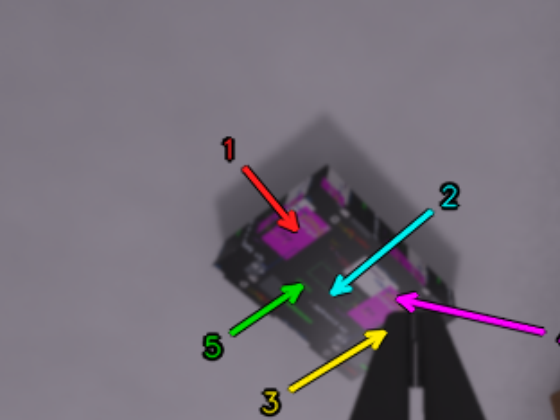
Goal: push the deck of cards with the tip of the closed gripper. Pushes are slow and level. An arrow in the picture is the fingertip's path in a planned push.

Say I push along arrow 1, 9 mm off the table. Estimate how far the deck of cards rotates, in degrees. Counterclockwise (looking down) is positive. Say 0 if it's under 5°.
0
